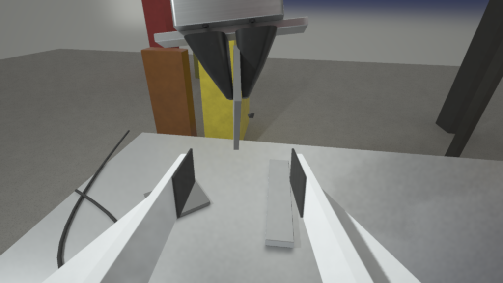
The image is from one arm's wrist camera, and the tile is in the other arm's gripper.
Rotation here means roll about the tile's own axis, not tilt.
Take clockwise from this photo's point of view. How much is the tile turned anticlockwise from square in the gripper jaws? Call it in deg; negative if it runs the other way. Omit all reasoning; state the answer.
-9.1
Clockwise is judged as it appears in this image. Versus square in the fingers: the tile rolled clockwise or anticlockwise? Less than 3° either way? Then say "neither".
Clockwise
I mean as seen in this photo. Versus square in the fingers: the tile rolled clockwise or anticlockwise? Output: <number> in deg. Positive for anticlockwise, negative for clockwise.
-9.1
